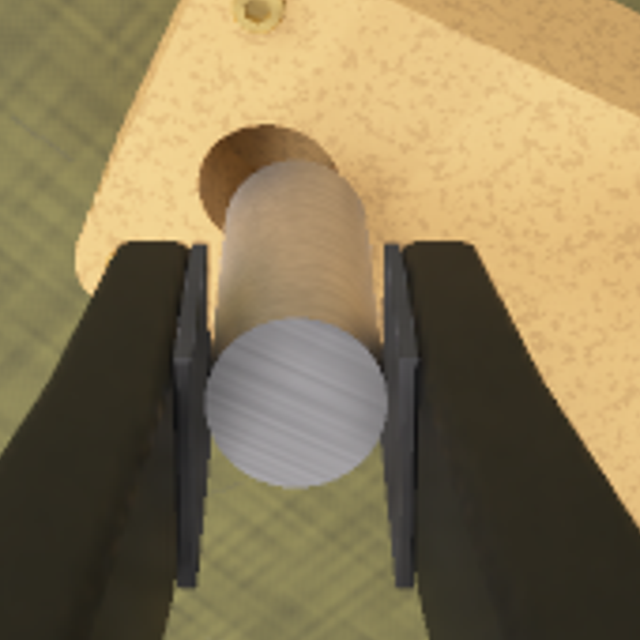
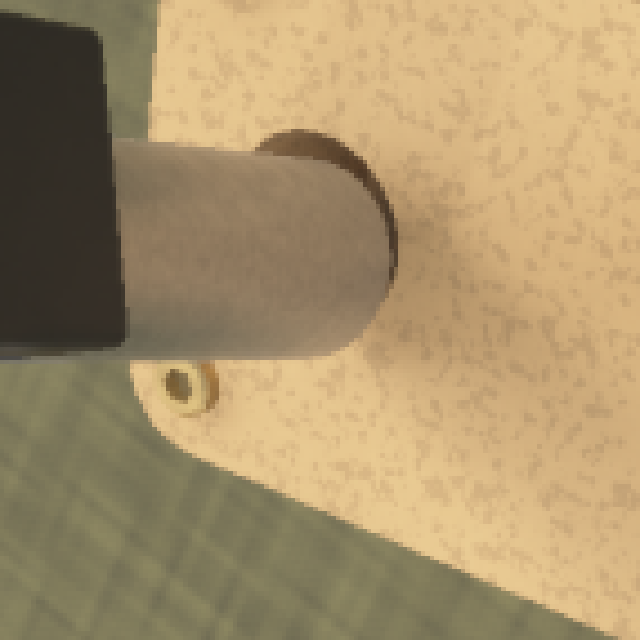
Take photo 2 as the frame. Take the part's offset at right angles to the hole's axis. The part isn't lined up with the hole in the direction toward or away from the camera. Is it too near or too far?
Too near
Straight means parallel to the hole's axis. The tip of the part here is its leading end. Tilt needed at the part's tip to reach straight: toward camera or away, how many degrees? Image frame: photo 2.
Toward, 9°
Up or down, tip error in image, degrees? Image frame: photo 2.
Down 13°
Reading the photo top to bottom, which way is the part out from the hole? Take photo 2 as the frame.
Toward the bottom
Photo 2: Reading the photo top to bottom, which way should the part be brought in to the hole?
Toward the top
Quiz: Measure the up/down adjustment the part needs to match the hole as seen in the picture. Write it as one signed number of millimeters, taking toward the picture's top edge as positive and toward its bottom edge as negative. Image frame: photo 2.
+1.6 mm
